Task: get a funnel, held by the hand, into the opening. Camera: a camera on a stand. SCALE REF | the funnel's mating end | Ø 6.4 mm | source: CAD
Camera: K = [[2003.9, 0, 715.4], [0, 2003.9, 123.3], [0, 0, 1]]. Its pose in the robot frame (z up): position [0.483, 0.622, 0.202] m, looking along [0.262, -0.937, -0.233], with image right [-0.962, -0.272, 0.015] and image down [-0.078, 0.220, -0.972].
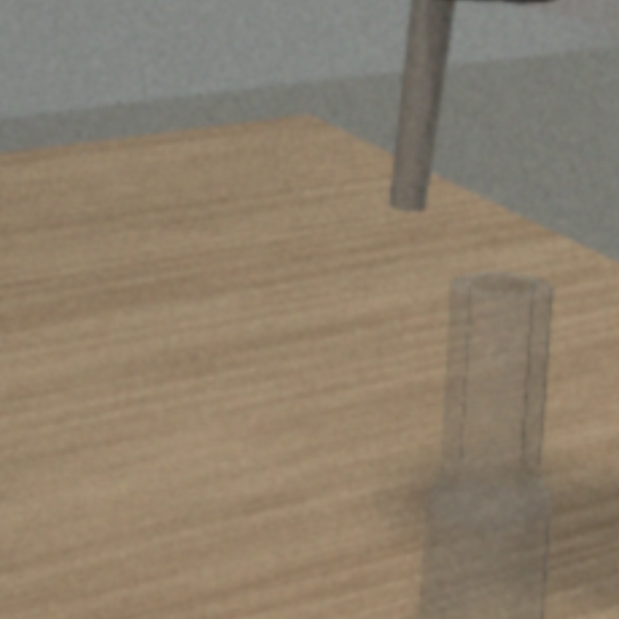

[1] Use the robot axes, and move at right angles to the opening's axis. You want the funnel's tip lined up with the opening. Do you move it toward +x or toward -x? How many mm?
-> -x, 9.8 mm

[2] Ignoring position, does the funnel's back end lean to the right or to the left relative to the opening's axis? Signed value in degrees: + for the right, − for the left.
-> 4.1

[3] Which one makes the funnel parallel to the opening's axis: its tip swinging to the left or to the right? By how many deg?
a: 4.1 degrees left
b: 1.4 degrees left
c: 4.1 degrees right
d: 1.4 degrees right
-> c

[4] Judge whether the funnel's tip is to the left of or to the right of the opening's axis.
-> left

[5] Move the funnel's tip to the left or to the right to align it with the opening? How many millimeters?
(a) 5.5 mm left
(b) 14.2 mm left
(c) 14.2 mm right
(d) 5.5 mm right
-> c

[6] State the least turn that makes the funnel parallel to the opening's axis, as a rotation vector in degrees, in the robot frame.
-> [2, 5, 0]

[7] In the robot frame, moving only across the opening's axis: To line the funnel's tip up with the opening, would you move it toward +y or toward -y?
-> -y

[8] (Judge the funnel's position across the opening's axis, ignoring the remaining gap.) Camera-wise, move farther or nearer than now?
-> Farther

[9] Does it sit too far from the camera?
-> No.

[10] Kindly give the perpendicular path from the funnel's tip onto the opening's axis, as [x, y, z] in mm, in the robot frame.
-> [-9.8, -13.5, -1.4]

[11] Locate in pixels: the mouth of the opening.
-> (502, 284)

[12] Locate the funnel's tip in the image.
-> (407, 205)

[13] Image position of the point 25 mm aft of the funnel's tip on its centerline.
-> (429, 34)

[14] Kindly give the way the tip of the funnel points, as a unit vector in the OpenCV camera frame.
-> [-0.16, 0.96, 0.23]

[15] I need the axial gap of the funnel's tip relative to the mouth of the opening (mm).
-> 13.2 mm

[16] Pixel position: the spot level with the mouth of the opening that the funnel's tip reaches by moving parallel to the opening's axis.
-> (402, 295)
